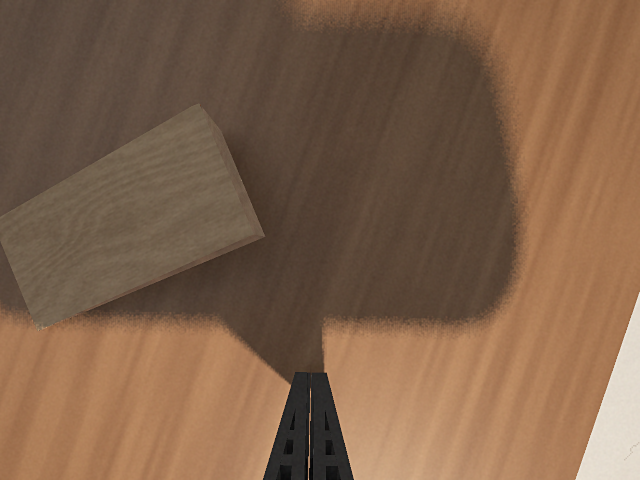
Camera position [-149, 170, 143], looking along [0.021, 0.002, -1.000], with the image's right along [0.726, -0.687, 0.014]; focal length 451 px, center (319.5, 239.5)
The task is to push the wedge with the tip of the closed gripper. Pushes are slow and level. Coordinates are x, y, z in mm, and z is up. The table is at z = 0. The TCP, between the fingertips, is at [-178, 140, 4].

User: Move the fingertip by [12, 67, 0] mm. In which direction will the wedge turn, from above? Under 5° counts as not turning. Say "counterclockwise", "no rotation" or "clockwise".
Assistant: counterclockwise
